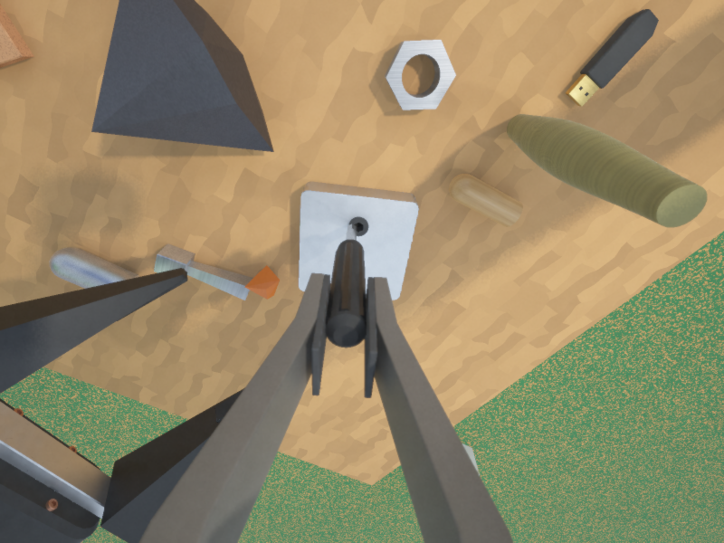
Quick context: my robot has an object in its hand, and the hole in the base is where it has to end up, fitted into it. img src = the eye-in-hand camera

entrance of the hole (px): (358, 227)
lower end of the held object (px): (351, 228)
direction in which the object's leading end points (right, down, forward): [-0.01, -0.42, 0.91]
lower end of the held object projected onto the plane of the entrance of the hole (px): (351, 227)
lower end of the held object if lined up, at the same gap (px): (358, 228)
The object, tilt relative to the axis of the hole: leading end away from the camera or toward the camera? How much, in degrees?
away, 7°
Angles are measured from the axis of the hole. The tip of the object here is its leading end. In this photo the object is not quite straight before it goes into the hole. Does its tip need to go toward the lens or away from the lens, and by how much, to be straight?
Toward the lens, 7°
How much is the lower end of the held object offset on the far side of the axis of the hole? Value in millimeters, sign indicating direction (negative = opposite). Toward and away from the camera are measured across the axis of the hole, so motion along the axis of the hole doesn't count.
0.0
